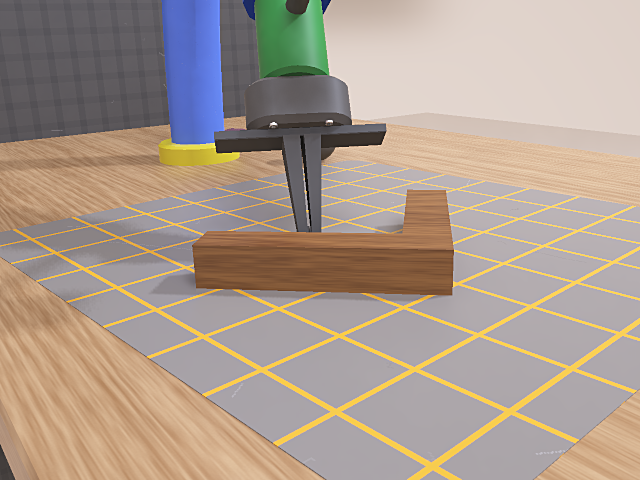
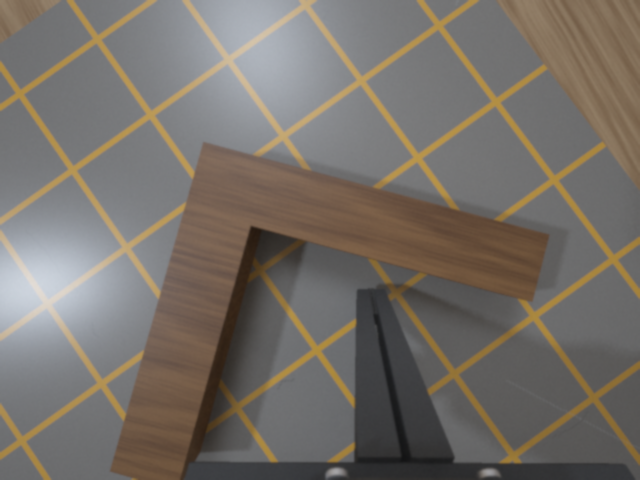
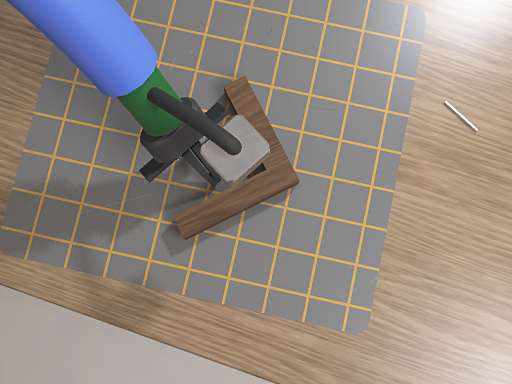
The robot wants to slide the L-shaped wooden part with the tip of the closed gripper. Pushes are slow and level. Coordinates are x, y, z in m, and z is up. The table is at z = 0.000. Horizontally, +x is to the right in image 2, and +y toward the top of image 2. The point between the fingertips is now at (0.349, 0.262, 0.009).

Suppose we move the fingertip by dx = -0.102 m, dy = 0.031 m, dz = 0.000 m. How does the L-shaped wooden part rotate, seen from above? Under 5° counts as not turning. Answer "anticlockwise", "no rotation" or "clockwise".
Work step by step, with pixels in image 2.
The push goes from (370, 293) to (135, 223).
In image 2, it goes mostly left.
The center of mass is at (289, 273).
The push's line passes through the center of mass.
Pushing left, through the center of mass, slides it with almost no turn.
Answer: no rotation
